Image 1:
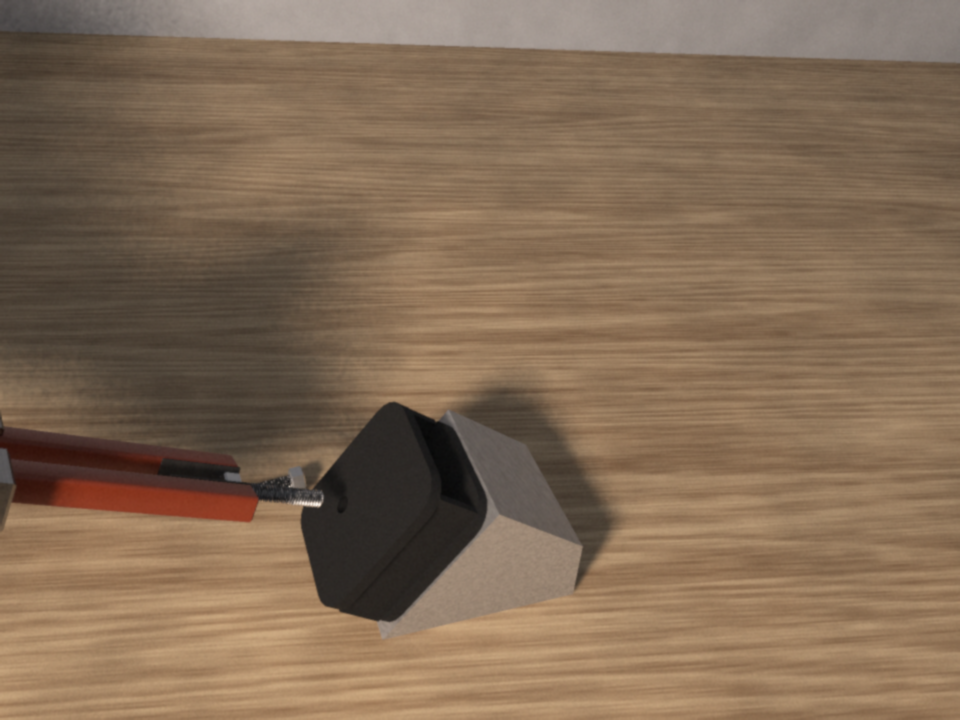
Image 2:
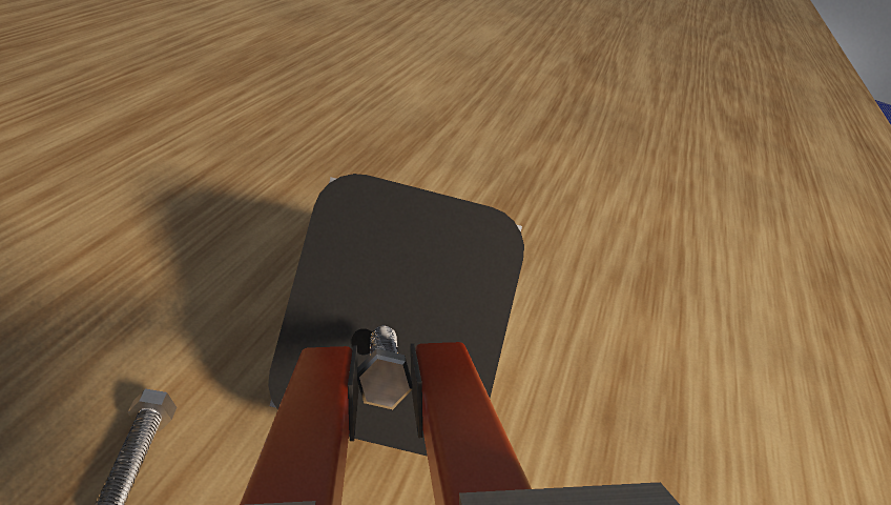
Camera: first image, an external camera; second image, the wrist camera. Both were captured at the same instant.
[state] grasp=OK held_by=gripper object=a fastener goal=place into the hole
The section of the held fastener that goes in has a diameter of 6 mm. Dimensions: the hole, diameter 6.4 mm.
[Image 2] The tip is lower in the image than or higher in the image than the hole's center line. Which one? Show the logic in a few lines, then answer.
Tip at [383, 337], hole at [363, 341]
Gap along the axis ≈ 12.9 mm
Pushed straight in, it lands at [384, 336]
Its miss has a component of 5.5 px toward the top of the picture
Scale that way ≈ 4.11 px/mm
Offset = 5.5 / 4.11 = 1.3 mm
So: Higher
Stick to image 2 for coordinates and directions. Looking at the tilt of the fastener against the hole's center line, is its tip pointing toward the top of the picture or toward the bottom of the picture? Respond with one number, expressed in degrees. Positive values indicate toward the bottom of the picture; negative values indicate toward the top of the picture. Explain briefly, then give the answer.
Tip at [383, 337]
30 mm back along its center line: [384, 374]
If it were straight, that would be at [380, 342]
The difference has a component of 32.1 px toward the bottom of the picture
At about 5.34 px/mm, that's 32.1 / 5.34 = 6.0 mm
Its tail end leans asin(6.0 / 30) = 12° that way, so its tip points toward the top of the picture
So: -12
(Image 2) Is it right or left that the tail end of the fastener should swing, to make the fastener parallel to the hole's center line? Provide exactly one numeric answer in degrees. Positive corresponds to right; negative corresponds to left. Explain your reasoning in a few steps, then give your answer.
Tip at [383, 337]
30 mm back along its center line: [384, 374]
If it were straight, that would be at [380, 342]
The difference has a component of 3.9 px right
At about 5.31 px/mm, that's 3.9 / 5.31 = 0.7 mm
Its tail end leans asin(0.7 / 30) = 1° that way, so its tip points left
So: -1
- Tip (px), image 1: [319, 498]
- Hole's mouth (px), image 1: [342, 504]
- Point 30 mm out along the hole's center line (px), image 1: [271, 480]
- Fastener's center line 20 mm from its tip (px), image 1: [265, 493]
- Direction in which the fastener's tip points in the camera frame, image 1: [0.79, 0.18, 0.59]
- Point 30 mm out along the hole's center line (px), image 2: [357, 346]
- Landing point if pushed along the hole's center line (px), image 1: [349, 508]
